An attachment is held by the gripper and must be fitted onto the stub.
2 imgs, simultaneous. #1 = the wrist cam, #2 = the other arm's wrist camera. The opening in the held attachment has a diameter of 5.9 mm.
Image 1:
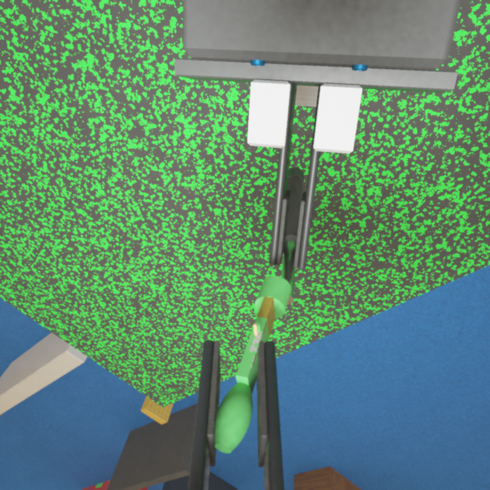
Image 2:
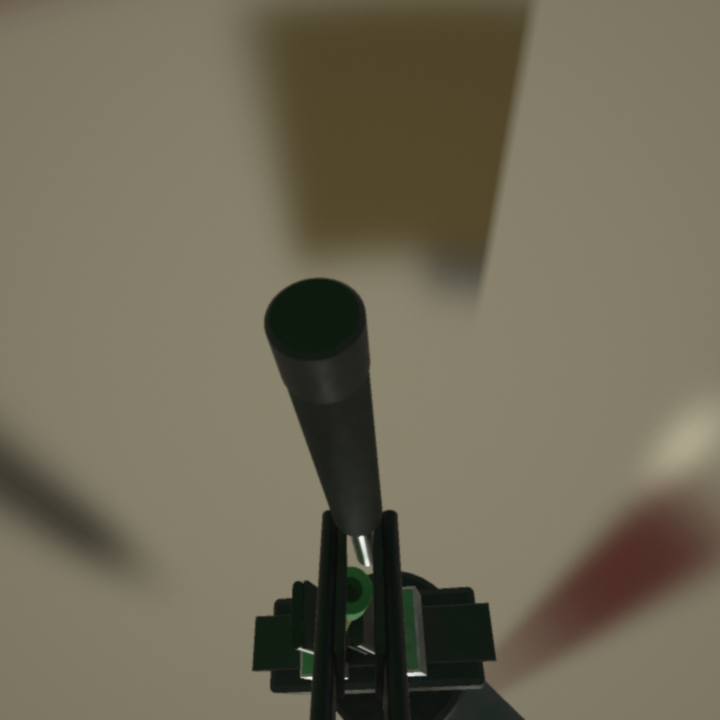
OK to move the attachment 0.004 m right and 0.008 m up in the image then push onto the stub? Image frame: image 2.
Not yet. Swing the attachment's tail end 9° right, pivoting on its leading end. Then make that move, and guide it straight on.
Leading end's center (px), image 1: [276, 286]
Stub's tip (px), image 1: [286, 300]
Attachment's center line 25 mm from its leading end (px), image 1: [259, 338]
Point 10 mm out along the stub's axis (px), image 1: [285, 319]
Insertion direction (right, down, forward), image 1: [0.13, -0.63, 0.77]
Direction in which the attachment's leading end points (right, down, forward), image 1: [0.29, -0.60, 0.74]
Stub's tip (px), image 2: [366, 554]
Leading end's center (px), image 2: [350, 589]
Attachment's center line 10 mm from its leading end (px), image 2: [347, 597]
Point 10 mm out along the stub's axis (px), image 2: [368, 563]
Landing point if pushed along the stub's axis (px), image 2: [350, 589]
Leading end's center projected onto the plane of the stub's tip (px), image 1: [277, 284]

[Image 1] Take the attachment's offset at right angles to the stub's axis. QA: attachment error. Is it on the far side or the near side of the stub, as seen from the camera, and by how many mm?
Near side, 8 mm
